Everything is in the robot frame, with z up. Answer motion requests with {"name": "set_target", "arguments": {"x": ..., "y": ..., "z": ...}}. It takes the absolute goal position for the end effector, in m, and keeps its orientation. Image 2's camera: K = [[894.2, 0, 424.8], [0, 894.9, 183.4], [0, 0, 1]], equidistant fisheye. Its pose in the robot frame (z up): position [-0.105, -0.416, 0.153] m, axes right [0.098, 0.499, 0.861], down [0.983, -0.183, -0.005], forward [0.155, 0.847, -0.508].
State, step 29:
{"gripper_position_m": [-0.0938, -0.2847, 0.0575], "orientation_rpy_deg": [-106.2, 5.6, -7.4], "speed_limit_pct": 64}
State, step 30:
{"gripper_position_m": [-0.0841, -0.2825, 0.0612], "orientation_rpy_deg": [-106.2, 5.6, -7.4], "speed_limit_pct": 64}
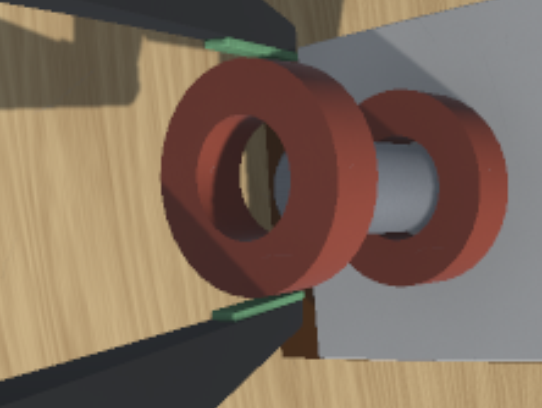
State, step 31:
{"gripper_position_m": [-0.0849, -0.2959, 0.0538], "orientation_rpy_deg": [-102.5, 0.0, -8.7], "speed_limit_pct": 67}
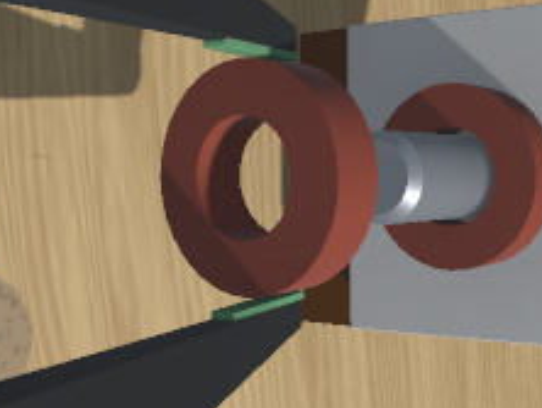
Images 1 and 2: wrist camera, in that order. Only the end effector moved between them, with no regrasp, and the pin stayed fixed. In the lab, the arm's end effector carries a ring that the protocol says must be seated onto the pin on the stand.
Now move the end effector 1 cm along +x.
{"name": "set_target", "arguments": {"x": -0.0749, "y": -0.2959, "z": 0.0538}}
